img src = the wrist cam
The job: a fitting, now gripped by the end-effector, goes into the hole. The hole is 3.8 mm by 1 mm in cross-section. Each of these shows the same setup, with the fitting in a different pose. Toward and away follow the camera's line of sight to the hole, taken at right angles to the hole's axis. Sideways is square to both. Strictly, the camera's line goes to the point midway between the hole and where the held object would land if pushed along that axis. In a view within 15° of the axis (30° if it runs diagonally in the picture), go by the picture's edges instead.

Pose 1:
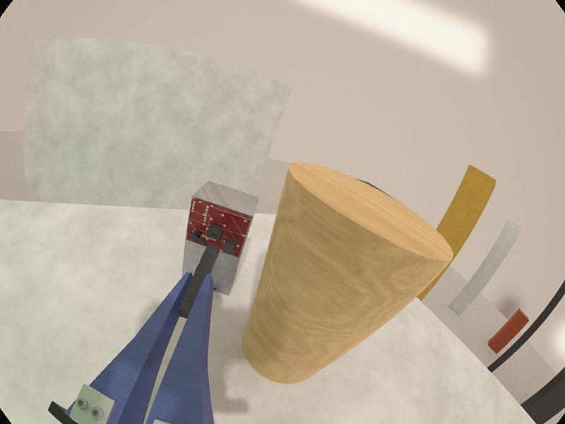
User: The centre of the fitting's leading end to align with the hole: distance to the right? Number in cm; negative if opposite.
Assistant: -0.42

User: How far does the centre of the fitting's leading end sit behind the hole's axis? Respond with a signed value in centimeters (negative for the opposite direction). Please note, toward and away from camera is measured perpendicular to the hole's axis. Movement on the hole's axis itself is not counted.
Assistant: 0.10

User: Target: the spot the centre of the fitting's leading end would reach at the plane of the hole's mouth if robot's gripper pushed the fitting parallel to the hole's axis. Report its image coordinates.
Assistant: (218, 238)

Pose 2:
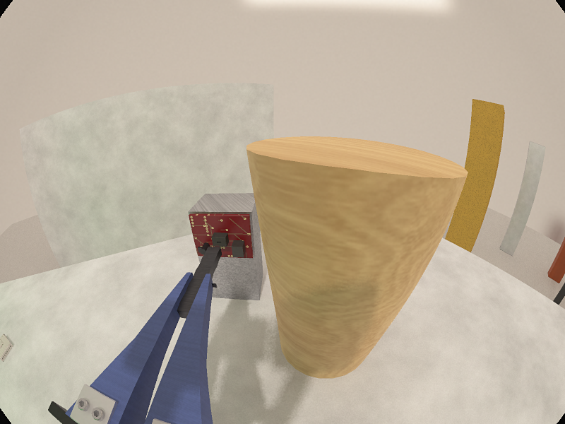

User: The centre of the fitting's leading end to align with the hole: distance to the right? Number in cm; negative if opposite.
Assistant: 0.00

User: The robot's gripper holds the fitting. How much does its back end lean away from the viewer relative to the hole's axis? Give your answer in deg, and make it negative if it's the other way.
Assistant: 0

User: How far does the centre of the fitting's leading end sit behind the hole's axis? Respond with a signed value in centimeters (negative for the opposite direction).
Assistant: 0.00

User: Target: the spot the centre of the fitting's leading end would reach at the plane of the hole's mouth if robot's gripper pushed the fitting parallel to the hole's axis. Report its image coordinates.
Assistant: (219, 242)

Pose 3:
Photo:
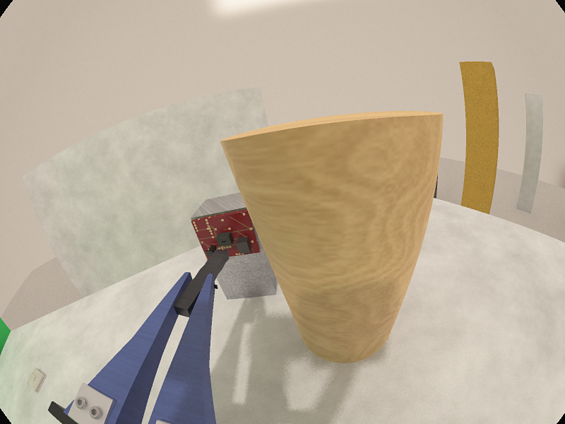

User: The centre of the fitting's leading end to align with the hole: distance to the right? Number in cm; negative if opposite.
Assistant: -0.34

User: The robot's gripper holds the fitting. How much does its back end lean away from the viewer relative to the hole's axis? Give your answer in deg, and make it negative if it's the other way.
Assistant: 0

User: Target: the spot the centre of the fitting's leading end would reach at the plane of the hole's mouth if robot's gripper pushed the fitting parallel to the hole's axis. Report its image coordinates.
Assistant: (228, 242)

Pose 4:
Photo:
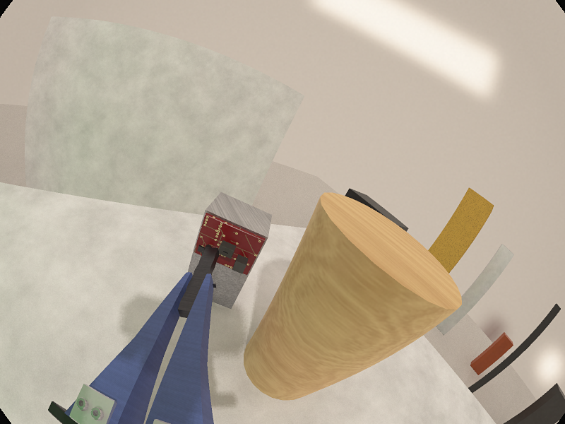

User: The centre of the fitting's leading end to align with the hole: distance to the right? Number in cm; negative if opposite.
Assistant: 0.87

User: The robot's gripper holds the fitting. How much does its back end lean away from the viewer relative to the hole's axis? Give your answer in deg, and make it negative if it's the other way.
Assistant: -2

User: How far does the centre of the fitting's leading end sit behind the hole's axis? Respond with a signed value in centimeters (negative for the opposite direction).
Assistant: -0.04

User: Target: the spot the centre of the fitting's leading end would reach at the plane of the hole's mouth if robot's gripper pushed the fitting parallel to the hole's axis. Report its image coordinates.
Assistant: (214, 246)

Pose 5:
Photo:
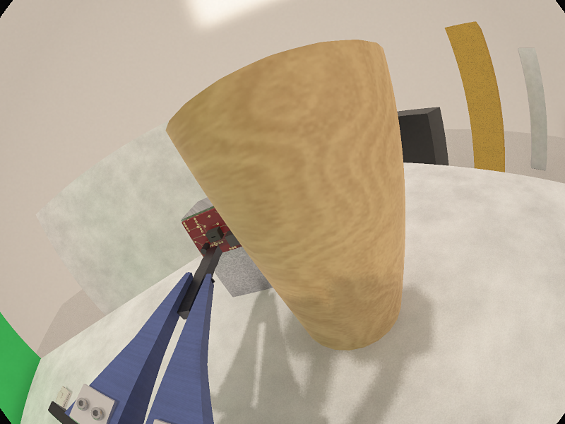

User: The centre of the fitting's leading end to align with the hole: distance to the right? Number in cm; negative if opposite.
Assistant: -0.54

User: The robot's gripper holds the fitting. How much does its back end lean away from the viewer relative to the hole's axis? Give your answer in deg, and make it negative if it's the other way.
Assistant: 0

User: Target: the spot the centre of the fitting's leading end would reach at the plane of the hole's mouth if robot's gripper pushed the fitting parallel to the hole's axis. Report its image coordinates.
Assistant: (220, 238)
